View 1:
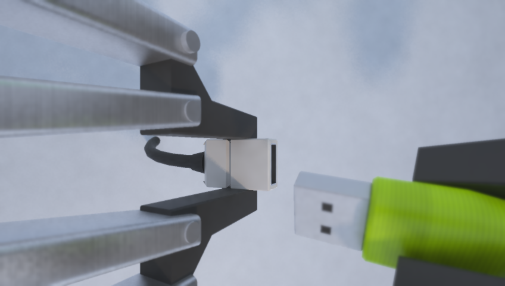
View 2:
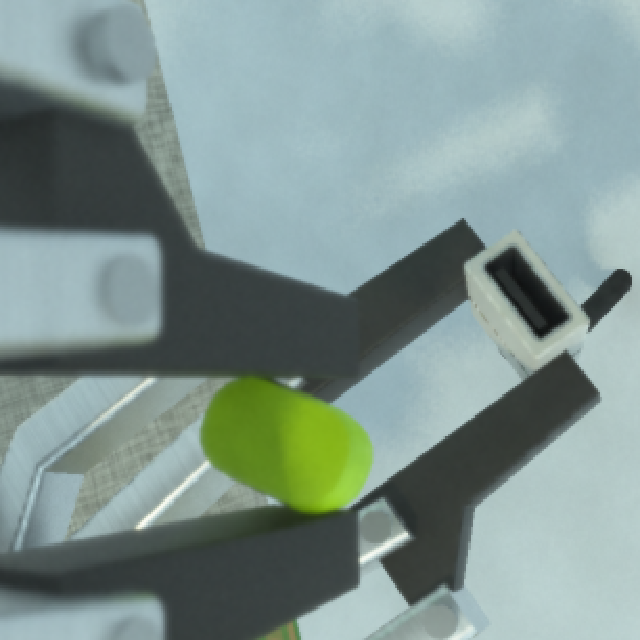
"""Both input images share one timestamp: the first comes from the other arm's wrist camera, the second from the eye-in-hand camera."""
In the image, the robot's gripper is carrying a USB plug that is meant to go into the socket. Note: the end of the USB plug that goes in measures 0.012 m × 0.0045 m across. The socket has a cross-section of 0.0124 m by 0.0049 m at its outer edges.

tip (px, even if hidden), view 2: (316, 454)
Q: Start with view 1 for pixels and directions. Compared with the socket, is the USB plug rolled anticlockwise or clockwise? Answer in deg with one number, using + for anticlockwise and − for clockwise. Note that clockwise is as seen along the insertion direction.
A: 31
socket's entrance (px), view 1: (273, 164)
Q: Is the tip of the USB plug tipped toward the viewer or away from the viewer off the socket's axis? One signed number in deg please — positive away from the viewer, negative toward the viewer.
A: -1
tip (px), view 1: (297, 203)
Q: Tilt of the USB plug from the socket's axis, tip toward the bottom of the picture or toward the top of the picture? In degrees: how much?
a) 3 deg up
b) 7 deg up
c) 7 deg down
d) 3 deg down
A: b
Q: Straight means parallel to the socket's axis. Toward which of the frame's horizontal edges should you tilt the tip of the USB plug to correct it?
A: Toward the bottom edge
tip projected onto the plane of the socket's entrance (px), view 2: (339, 470)
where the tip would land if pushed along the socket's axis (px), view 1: (222, 197)
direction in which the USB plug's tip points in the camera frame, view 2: [0.13, 0.08, 0.99]
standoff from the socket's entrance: 15.7 mm
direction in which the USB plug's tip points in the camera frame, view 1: [-0.91, -0.13, 0.39]
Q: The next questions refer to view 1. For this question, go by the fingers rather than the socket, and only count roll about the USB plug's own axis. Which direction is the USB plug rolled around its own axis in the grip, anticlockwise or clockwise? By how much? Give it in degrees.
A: 24 deg clockwise
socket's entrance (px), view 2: (526, 292)
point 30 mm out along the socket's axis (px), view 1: (378, 166)
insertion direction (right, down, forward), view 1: [-0.91, 0.00, 0.41]
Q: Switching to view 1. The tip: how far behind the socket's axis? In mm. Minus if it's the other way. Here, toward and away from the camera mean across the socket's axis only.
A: -32.3
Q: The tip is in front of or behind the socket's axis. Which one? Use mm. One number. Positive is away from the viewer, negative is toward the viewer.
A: -32.3
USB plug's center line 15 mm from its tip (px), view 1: (387, 222)
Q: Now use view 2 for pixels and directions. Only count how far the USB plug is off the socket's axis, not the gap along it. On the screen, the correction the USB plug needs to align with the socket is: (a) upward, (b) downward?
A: (a) upward
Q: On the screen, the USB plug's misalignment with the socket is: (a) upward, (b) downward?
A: (b) downward
